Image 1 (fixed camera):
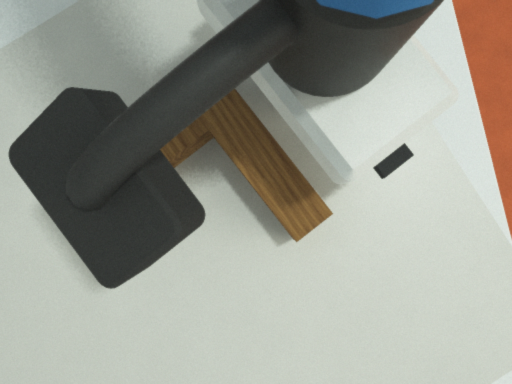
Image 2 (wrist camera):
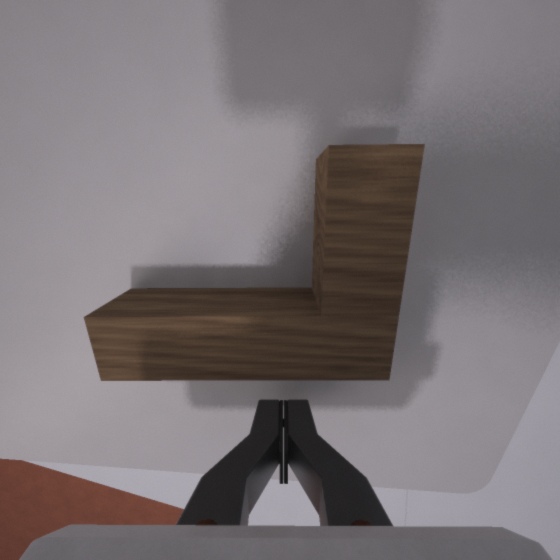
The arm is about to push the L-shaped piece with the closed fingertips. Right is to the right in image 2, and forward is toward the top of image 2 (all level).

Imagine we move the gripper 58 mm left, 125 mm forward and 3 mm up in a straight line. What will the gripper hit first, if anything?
The L-shaped piece
